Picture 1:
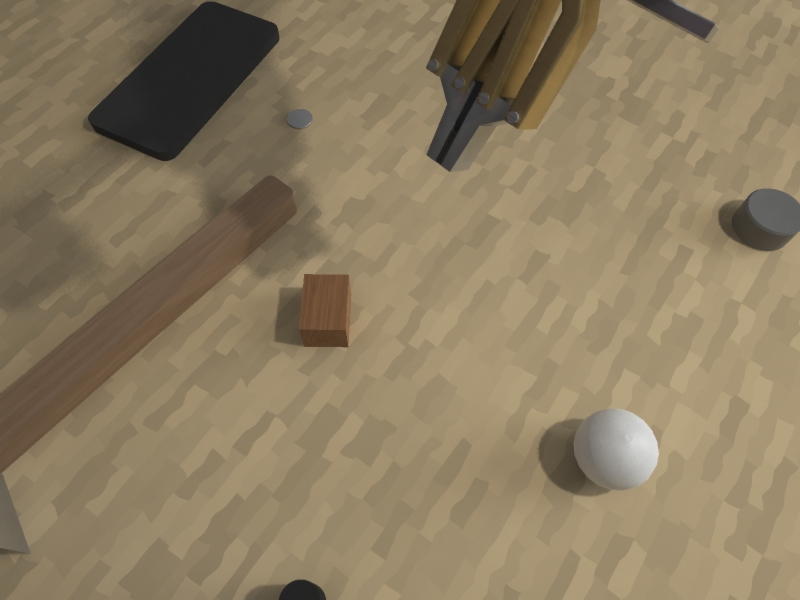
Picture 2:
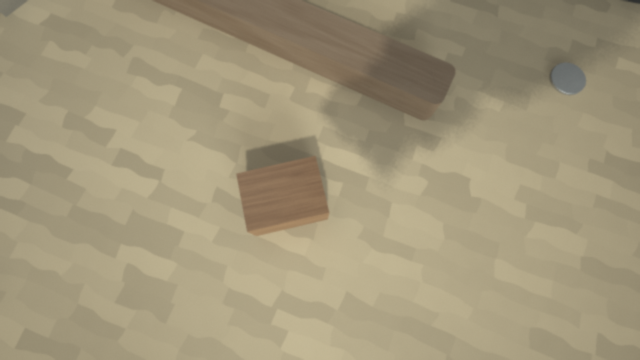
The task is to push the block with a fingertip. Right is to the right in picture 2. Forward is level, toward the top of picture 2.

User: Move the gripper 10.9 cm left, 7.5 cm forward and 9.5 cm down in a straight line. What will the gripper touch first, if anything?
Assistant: Nothing
